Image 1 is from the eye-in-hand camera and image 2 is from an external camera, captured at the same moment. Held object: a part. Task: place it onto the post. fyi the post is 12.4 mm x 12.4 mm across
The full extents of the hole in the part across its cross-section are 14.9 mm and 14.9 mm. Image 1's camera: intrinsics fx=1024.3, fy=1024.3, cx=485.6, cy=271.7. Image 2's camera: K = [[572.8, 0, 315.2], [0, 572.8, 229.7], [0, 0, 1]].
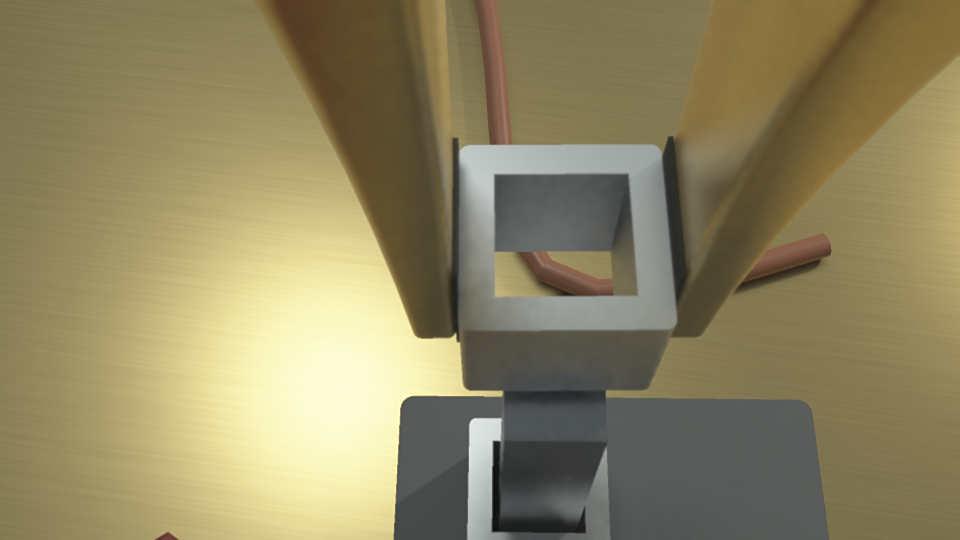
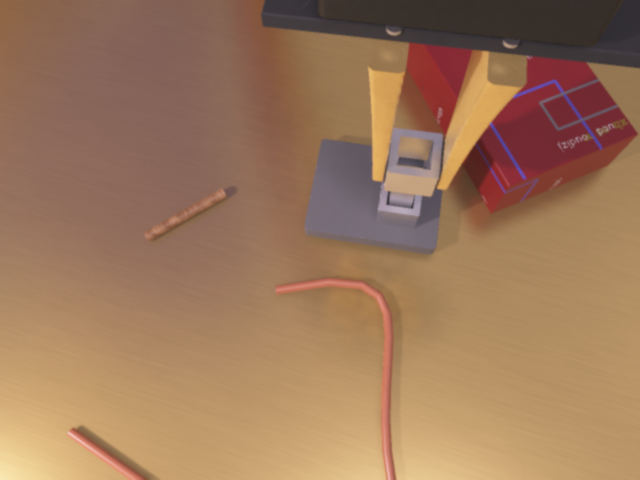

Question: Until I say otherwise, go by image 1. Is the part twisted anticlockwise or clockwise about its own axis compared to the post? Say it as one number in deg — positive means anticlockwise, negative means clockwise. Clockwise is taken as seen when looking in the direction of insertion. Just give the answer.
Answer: 1

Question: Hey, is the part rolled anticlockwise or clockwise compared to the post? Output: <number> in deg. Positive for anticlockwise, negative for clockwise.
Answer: 1

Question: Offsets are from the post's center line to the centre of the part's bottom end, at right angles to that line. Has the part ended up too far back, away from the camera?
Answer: Yes

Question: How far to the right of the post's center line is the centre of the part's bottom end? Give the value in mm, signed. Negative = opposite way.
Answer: -1.8

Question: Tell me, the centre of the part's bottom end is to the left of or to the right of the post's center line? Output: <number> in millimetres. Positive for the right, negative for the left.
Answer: -1.8

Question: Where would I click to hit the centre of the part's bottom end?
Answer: (553, 305)

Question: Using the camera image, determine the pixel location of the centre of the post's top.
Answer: (554, 391)

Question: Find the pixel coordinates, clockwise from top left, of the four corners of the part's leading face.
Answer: (463, 225), (638, 224), (651, 391), (462, 392)

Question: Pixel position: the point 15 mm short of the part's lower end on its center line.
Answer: (561, 249)

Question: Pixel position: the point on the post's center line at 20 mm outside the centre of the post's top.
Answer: (566, 327)

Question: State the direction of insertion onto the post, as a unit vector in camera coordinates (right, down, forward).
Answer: [0.00, 0.44, 0.90]

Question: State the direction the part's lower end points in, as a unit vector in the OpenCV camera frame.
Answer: [0.00, 0.44, 0.90]

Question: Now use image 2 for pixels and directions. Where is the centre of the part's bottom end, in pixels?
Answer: (409, 172)

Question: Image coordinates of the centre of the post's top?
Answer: (411, 155)

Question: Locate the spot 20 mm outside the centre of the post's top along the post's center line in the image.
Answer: (417, 133)

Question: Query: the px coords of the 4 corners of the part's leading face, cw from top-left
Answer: (388, 148), (435, 154), (431, 197), (383, 190)

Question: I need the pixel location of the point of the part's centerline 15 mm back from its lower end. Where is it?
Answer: (414, 157)

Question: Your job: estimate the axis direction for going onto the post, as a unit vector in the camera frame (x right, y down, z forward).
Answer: [0.03, 0.36, 0.93]

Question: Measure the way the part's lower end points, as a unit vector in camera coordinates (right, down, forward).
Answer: [0.03, 0.36, 0.93]

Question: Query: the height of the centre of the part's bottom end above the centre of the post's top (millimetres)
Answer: 2.2 mm

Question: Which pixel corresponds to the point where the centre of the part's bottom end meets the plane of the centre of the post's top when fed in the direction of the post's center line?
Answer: (409, 174)

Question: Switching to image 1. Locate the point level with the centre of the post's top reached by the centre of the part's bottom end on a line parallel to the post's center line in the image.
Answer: (552, 312)

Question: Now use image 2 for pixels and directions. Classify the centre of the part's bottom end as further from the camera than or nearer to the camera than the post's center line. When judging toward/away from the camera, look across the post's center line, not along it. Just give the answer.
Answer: Nearer

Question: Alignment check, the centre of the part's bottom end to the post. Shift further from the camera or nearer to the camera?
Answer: Further
